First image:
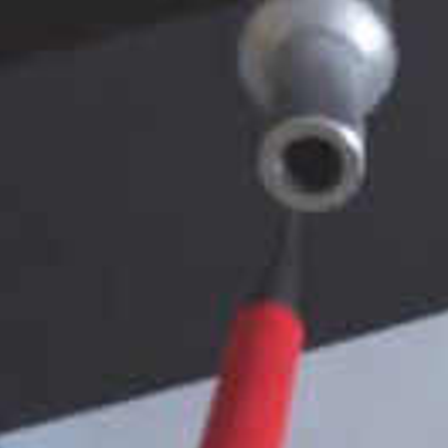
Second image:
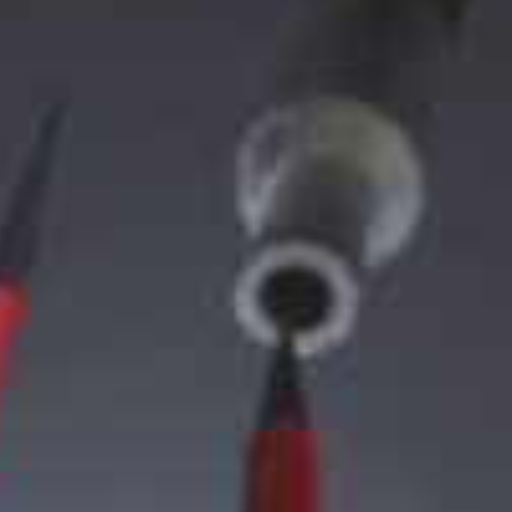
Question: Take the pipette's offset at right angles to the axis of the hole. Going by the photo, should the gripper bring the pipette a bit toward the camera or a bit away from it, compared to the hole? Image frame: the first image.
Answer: A bit toward the camera, 1.1 mm.
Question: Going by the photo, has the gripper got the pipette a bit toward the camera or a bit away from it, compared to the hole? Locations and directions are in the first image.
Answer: A bit away from the camera, 1.1 mm.
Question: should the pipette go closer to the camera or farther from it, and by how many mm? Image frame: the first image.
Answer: closer to the camera, 1.1 mm
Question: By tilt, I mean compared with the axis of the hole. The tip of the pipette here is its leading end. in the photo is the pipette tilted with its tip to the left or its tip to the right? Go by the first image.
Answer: right
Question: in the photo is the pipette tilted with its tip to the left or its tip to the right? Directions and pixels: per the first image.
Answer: right
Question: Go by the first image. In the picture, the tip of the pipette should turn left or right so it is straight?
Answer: left
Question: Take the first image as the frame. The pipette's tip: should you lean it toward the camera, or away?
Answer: toward
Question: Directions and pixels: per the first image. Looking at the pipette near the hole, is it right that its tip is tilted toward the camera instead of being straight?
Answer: No
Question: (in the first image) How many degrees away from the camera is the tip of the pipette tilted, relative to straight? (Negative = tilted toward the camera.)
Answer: 5°
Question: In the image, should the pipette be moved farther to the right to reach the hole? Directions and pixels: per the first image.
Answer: Yes
